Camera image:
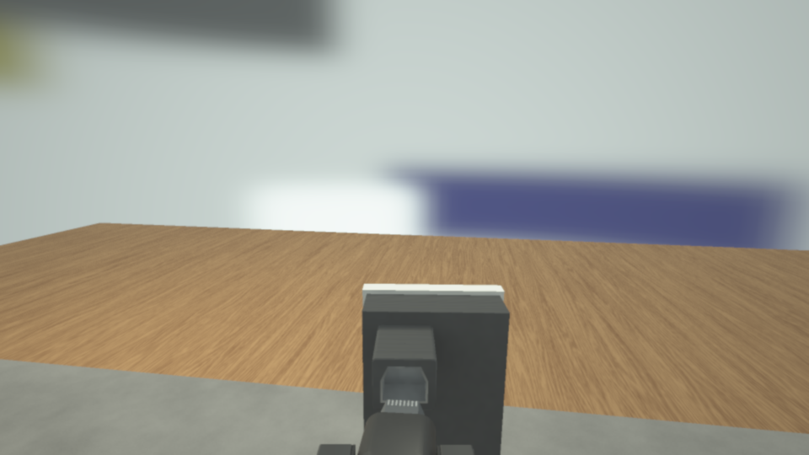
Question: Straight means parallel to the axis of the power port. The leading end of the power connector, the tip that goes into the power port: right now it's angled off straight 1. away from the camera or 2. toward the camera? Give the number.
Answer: 1
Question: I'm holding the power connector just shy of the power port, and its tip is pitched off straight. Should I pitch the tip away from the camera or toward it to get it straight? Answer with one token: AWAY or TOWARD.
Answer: TOWARD
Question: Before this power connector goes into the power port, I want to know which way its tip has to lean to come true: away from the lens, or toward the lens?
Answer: Toward the lens
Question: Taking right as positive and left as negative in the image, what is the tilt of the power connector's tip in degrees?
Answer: 3°
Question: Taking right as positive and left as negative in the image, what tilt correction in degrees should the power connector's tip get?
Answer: -3°
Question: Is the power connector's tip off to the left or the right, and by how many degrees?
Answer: The right, 3°
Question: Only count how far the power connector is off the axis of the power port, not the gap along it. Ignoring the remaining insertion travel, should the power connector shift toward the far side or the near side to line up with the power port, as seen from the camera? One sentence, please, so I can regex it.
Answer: It should shift toward the near side.
